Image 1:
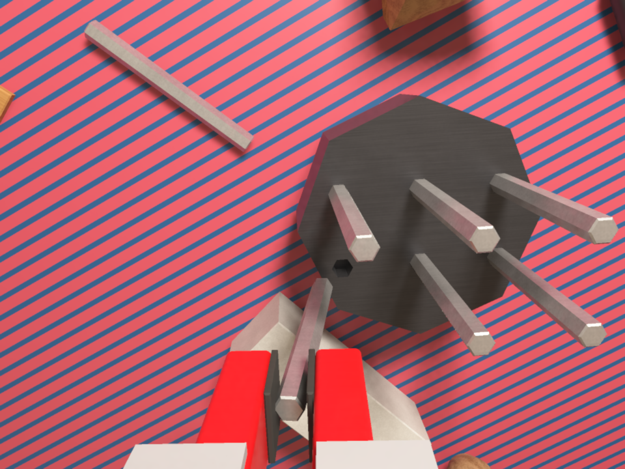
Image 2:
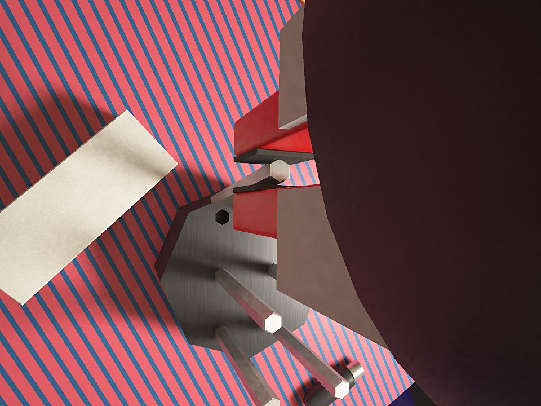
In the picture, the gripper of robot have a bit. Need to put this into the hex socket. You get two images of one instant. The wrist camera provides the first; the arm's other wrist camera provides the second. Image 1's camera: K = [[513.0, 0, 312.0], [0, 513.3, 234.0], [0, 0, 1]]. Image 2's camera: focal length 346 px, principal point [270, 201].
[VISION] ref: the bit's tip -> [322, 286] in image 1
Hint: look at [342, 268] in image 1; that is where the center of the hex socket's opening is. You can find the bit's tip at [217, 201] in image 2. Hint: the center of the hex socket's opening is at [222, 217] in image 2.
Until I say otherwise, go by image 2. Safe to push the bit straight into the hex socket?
Not yet. Swing the bit's tail end 9 degrees down in the image and 3 degrees away from the camera, pivoting on its tip. Move the bit 7.7 mm down in the image and 7.3 mm away from the camera. Then slide it straight in.

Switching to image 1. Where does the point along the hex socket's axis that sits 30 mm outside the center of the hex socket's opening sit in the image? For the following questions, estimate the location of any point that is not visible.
[350, 295]

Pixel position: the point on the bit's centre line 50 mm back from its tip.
[306, 345]

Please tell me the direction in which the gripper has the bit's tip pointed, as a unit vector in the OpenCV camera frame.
[0.13, -0.30, 0.95]

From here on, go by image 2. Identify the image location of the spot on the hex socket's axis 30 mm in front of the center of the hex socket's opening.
[238, 222]

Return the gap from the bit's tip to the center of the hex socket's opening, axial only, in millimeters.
6.7 mm

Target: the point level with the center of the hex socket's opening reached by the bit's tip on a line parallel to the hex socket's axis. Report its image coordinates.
[214, 200]

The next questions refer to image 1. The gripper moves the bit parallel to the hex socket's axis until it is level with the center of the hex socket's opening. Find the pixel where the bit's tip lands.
[321, 280]
